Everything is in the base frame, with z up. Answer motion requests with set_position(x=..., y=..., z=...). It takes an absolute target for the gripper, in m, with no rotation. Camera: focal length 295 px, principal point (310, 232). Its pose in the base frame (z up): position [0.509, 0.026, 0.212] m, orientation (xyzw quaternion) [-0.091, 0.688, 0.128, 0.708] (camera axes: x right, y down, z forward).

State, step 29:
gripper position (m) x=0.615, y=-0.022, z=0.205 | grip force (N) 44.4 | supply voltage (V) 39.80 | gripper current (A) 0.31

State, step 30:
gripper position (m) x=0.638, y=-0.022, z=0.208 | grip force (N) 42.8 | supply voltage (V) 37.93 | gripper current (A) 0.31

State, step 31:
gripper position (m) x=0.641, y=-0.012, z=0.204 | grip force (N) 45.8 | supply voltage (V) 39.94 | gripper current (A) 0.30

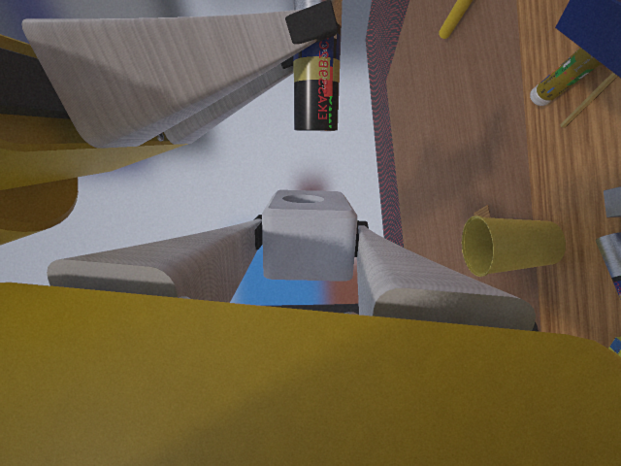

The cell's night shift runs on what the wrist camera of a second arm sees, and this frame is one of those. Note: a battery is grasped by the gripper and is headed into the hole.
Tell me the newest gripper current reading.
0.30 A
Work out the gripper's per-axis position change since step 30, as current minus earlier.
x=0.003, y=0.010, z=-0.004
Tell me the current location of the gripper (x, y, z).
x=0.641, y=-0.012, z=0.204
